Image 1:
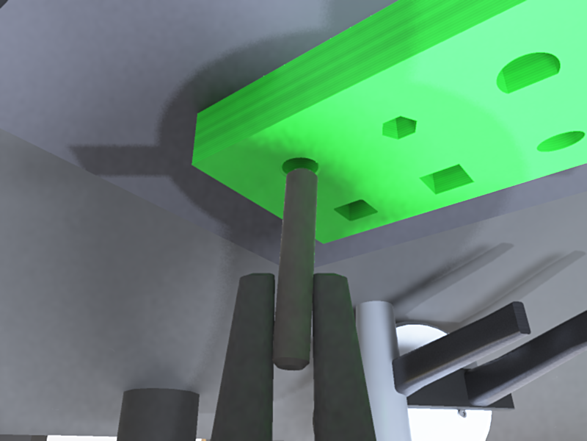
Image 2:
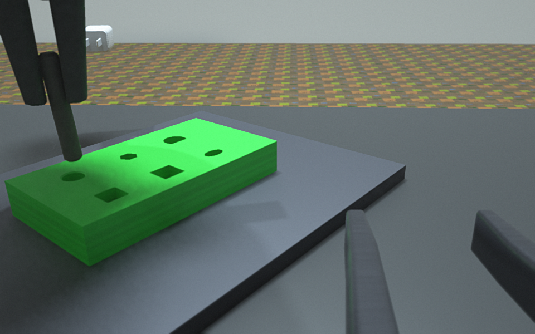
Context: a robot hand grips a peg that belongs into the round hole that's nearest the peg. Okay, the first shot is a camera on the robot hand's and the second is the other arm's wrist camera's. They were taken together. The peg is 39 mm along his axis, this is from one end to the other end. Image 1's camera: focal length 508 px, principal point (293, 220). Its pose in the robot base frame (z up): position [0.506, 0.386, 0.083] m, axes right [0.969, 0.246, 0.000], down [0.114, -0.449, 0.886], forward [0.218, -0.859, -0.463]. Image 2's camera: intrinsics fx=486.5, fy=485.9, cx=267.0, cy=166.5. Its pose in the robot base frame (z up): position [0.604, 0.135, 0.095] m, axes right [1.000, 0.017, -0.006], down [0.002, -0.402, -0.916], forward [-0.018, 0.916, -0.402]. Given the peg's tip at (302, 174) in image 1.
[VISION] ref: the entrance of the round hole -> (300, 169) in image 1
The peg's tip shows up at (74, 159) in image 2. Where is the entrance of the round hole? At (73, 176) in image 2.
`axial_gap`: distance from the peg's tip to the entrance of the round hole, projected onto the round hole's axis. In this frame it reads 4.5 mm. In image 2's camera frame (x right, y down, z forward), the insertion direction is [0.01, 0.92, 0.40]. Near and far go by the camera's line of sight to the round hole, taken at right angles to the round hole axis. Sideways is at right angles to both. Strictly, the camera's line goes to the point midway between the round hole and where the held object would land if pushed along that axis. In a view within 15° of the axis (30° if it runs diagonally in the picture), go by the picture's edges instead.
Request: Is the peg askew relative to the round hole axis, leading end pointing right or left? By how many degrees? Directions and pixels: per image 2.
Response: Right, 3 degrees

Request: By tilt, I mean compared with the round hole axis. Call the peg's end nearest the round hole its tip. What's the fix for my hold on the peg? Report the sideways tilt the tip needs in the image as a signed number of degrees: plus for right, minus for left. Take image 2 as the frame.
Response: -3°

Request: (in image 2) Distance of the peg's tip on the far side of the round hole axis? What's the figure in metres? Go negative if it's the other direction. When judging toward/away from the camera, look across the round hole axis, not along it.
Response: 0.0049

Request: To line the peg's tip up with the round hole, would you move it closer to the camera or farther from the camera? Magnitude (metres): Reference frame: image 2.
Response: Closer, 0.0049 m
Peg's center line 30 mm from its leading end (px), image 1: (293, 314)
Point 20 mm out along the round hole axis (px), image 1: (300, 252)
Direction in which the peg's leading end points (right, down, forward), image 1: [0.06, -0.88, 0.46]
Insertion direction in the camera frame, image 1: [0.00, -0.89, 0.46]
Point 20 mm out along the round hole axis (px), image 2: (63, 124)
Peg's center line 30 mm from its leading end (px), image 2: (54, 80)
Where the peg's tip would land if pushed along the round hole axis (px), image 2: (76, 170)
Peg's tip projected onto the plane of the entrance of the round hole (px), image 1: (302, 156)

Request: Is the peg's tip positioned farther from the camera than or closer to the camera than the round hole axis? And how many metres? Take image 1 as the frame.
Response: Closer, 0.0050 m

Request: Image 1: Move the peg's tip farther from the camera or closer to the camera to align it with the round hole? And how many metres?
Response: Farther, 0.0050 m
